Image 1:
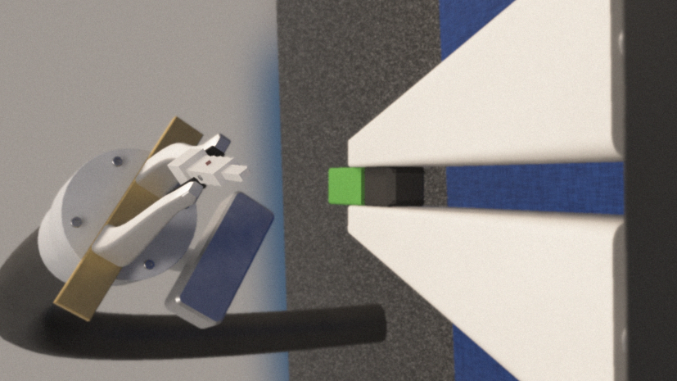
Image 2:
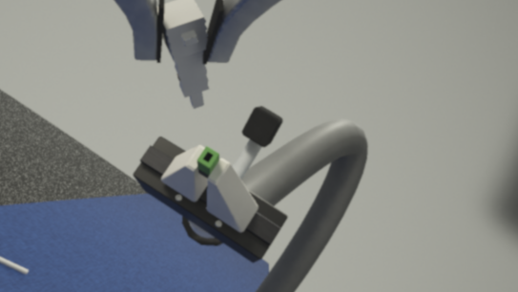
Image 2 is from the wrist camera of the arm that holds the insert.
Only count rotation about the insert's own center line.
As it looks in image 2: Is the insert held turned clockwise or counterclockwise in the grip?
counterclockwise

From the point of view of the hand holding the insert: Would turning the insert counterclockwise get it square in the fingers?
no

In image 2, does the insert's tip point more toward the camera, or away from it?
away

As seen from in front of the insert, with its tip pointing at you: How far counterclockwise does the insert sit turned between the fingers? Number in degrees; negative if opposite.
-18
